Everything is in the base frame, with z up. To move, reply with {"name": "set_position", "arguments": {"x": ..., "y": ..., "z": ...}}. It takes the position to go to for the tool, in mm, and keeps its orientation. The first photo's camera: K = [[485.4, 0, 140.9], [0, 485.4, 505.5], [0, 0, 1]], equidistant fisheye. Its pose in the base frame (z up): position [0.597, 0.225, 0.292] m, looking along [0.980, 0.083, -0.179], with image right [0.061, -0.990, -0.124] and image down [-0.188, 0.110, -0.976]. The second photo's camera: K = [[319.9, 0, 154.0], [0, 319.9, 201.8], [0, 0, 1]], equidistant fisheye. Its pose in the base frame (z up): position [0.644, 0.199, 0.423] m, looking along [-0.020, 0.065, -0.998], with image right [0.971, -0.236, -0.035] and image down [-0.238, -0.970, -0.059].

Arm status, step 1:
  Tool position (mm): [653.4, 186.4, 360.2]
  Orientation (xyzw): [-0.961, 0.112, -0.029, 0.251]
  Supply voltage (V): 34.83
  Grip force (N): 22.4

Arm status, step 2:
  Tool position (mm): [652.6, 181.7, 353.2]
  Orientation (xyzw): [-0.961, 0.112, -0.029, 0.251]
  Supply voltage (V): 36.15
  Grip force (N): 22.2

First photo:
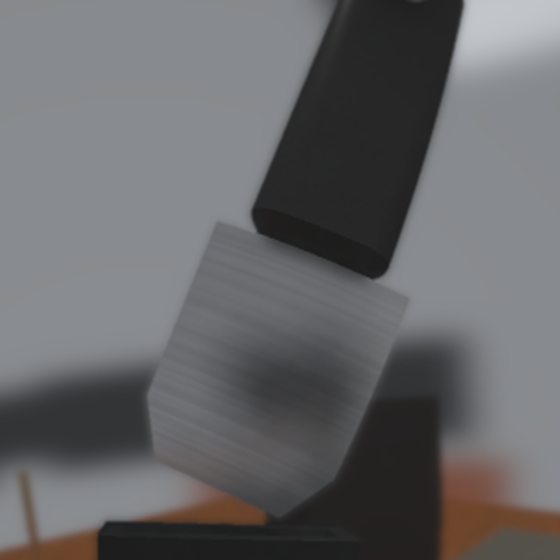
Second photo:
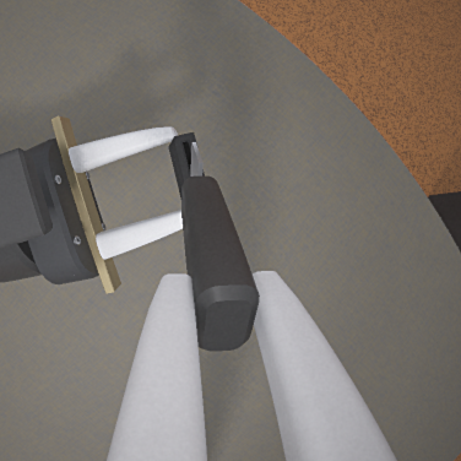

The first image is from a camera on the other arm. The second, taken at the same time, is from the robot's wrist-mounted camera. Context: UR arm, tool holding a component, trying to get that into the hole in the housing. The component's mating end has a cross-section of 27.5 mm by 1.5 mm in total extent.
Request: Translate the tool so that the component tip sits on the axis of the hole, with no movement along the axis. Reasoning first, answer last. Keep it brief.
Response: Now at [652.6, 181.7, 353.2]
Move by [0.8, -2.1, -0.3]
x: 652.6 + 0.8 = 653.4
y: 181.7 - 2.1 = 179.6
z: 353.2 - 0.3 = 352.9
Final answer: {"name": "set_position", "arguments": {"x": 653.4, "y": 179.6, "z": 352.9}}
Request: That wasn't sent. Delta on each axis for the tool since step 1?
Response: [-0.8, -4.7, -7.0]
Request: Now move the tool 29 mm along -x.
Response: {"name": "set_position", "arguments": {"x": 623.6, "y": 181.7, "z": 353.2}}
